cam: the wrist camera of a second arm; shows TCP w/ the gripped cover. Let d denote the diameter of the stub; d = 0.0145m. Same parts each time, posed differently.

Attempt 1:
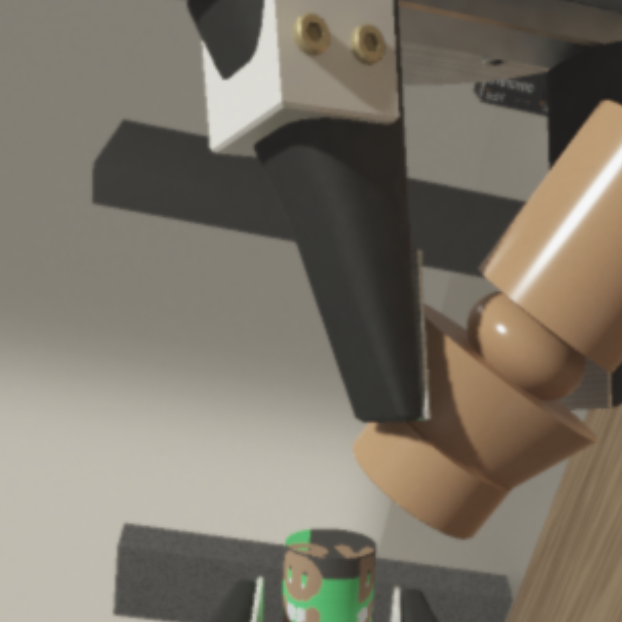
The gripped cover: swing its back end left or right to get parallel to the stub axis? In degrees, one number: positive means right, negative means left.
-31.7
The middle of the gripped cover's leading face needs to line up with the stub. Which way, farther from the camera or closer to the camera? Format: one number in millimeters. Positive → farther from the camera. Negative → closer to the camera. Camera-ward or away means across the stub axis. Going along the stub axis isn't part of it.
-6
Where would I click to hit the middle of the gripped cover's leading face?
[413, 490]
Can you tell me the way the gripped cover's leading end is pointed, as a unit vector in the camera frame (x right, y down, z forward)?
[-0.58, 0.74, 0.33]

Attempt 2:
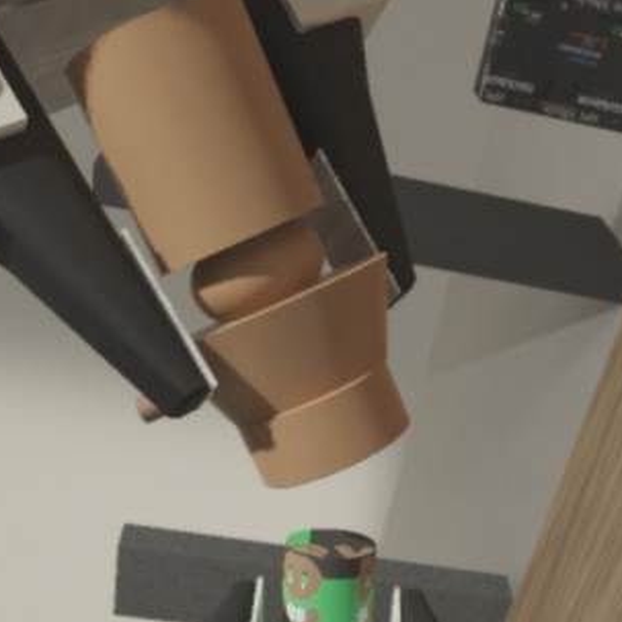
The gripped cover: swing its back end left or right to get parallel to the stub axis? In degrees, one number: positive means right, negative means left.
26.6
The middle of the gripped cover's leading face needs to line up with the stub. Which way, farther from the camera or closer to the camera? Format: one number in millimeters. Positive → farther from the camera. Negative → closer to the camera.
0
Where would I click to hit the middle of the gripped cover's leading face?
[337, 452]
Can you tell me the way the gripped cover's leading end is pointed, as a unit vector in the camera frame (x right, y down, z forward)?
[0.38, 0.86, 0.33]

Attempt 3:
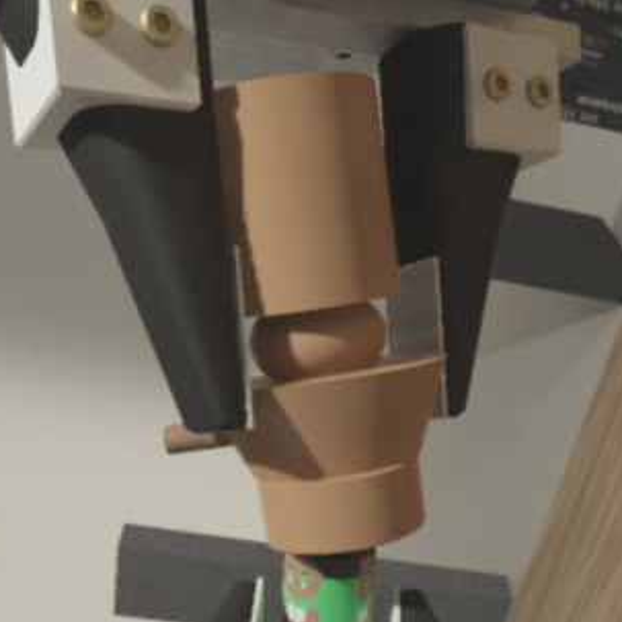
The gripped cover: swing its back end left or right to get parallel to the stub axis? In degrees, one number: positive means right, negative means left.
11.6
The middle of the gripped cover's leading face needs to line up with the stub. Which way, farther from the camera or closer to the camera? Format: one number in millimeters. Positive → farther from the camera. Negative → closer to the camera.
4
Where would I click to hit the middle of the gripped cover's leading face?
[346, 529]
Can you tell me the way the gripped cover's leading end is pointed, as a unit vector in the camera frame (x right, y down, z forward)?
[0.13, 0.95, 0.29]

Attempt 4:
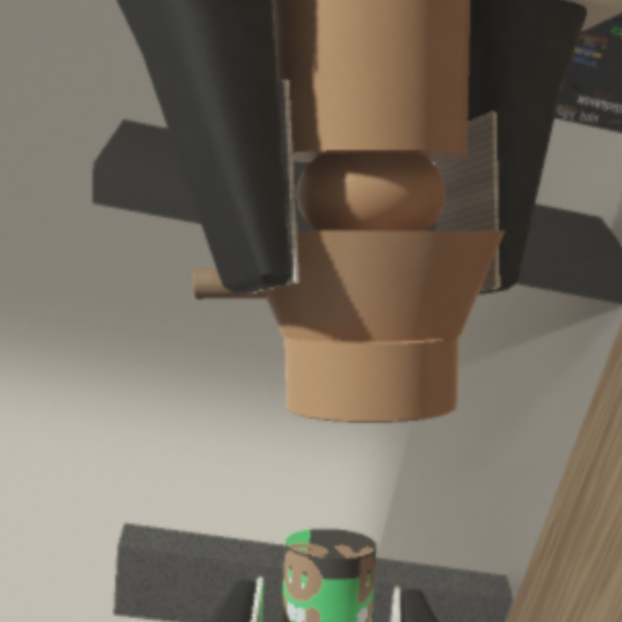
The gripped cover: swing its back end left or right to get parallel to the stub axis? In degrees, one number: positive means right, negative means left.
4.1
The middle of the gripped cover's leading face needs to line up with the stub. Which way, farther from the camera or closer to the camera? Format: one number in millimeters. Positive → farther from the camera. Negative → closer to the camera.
6
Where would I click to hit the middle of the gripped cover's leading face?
[371, 407]
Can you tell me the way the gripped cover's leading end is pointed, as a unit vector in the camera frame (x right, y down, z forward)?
[0.00, 0.95, 0.31]

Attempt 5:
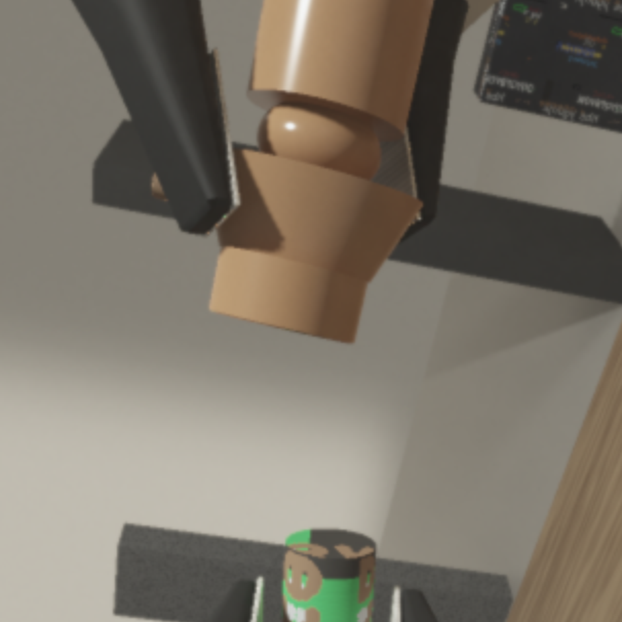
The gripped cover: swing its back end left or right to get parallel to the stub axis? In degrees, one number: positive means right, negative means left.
-9.4
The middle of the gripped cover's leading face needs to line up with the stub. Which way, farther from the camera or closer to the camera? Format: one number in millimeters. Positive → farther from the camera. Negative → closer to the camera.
-19
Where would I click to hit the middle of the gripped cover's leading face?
[282, 327]
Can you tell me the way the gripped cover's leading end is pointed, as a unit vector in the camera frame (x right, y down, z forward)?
[-0.23, 0.95, 0.22]

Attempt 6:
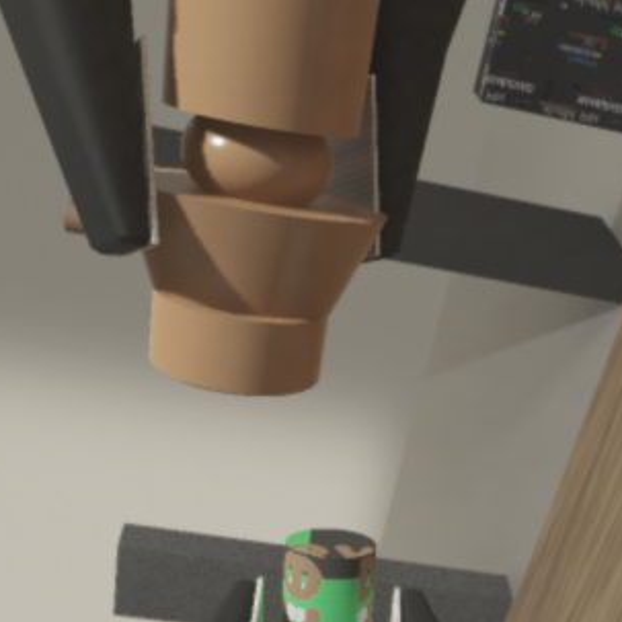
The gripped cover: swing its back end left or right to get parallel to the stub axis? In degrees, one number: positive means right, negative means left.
-5.1
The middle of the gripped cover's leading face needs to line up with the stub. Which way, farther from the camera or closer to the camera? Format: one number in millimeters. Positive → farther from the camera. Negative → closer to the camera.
2
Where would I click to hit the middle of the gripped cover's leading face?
[235, 367]
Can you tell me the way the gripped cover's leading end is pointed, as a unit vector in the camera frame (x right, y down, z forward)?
[-0.17, 0.87, 0.45]

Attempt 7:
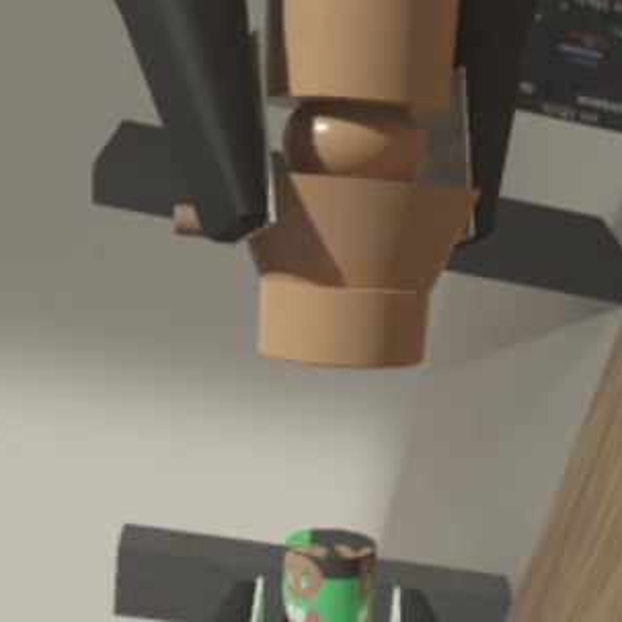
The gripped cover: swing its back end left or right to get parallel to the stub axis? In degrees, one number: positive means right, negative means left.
0.0
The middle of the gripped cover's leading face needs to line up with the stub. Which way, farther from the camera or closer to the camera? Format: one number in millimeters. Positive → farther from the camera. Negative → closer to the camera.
0
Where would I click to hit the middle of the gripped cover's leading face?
[342, 355]
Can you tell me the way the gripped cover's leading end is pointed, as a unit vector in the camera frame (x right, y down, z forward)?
[-0.07, 0.94, 0.33]

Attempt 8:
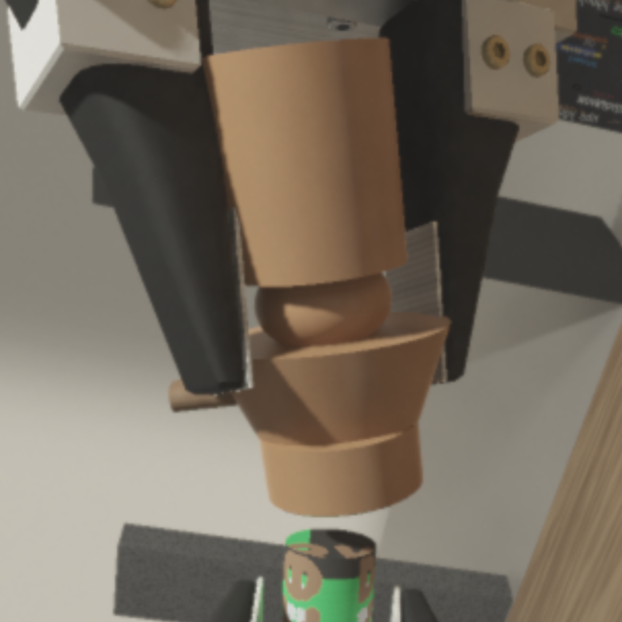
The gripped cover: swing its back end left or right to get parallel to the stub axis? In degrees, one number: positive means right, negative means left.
9.9
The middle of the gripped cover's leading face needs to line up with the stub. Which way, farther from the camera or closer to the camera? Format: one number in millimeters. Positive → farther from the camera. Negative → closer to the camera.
-2
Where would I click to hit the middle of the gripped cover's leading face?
[345, 486]
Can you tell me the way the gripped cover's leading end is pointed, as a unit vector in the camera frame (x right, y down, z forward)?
[0.10, 0.90, 0.42]
